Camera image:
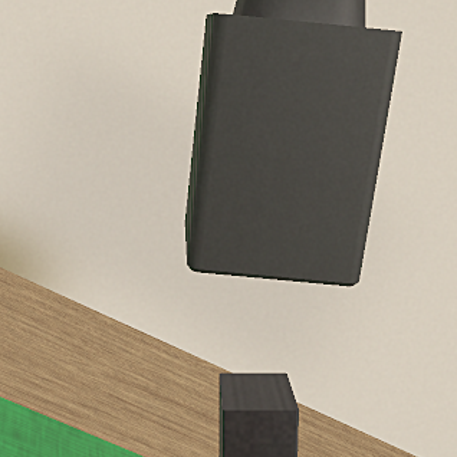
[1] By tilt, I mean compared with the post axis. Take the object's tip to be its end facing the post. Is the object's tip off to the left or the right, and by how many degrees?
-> The left, 6°
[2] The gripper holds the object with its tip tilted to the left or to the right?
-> The tip is tilted to the left.
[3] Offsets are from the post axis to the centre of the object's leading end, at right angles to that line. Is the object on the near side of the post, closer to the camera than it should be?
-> Yes
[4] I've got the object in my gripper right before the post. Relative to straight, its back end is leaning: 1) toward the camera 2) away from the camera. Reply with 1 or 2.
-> 1
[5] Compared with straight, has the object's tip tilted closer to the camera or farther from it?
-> Farther from the camera.
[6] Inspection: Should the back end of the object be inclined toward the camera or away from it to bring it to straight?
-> The back end should be inclined 3° away from the camera.
